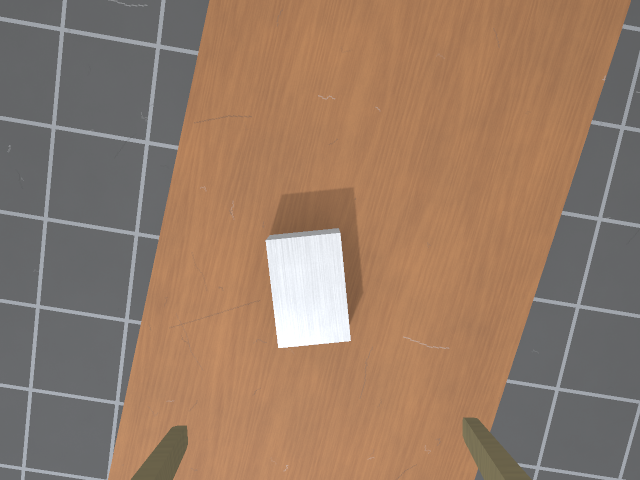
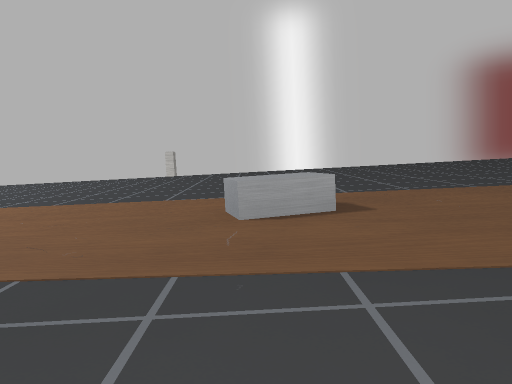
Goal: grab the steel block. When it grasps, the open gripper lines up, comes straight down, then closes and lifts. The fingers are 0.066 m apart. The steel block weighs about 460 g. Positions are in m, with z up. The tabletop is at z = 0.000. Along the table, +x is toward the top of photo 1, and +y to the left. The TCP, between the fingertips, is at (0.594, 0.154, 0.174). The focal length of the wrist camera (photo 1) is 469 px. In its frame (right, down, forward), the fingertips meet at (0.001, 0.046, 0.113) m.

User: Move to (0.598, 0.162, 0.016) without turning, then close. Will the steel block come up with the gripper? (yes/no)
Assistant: yes

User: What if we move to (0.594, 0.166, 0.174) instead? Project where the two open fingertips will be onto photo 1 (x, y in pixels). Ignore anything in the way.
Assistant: (135, 434) and (410, 426)

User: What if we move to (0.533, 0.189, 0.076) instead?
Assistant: (173, 443) and (315, 439)
